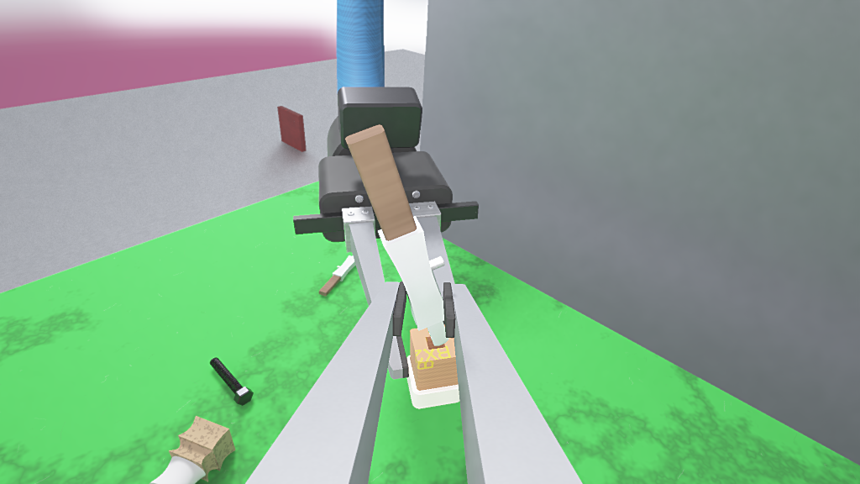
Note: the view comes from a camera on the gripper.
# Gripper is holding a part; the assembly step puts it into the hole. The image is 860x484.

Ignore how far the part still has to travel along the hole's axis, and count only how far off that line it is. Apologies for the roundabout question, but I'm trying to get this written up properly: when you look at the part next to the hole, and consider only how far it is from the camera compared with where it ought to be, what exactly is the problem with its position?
It's too close to the camera

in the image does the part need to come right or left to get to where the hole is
left

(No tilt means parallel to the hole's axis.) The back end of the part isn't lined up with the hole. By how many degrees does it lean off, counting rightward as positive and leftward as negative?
-15°

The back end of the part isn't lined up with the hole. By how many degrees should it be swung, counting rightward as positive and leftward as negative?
+15°

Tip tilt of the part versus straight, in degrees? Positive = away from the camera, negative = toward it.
+7°

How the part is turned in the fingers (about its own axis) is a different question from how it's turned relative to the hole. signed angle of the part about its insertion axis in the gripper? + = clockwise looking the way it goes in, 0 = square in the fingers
-19°

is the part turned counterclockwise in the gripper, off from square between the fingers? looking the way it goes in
yes

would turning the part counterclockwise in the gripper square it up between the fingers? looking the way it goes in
no
